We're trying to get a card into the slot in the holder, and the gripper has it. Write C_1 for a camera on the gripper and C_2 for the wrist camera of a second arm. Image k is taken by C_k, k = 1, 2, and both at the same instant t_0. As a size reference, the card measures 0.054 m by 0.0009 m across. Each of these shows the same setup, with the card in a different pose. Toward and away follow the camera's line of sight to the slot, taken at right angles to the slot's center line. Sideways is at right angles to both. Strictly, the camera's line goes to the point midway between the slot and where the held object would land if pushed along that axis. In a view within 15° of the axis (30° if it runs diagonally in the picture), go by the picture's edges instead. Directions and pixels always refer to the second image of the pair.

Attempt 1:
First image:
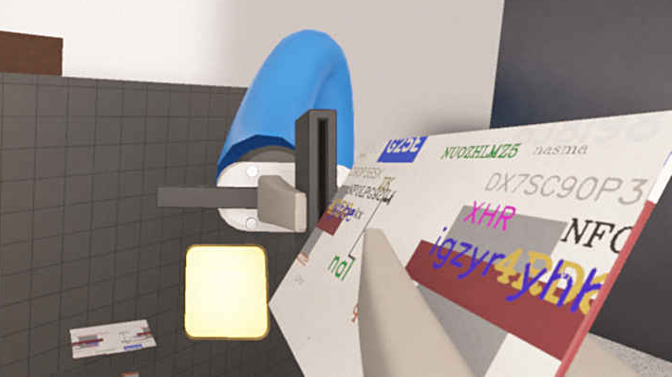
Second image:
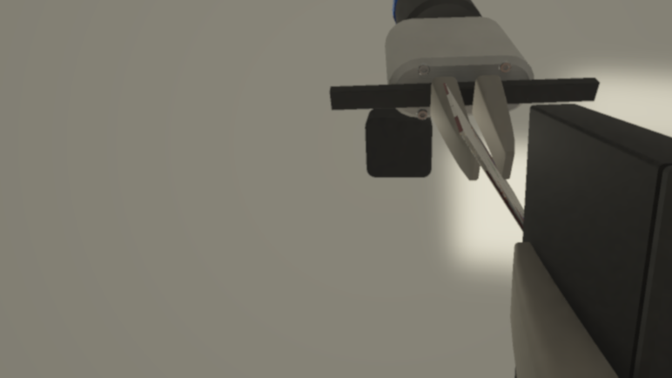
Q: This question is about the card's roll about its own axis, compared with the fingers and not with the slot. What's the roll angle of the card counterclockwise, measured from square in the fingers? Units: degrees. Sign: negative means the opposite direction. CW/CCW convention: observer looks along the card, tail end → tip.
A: -32

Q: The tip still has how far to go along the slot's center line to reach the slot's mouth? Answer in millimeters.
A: 3.0 mm

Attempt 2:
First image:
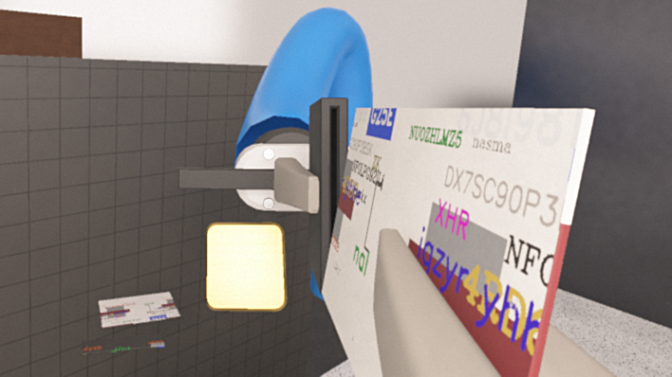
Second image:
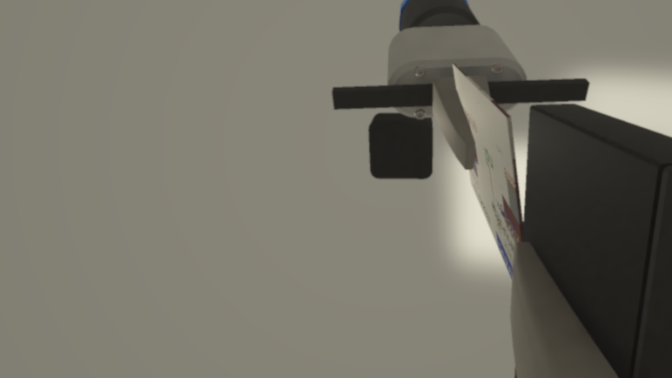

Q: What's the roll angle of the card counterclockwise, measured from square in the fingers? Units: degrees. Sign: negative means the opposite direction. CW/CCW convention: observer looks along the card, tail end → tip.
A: -9

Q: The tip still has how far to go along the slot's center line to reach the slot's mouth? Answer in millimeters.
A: 11.4 mm
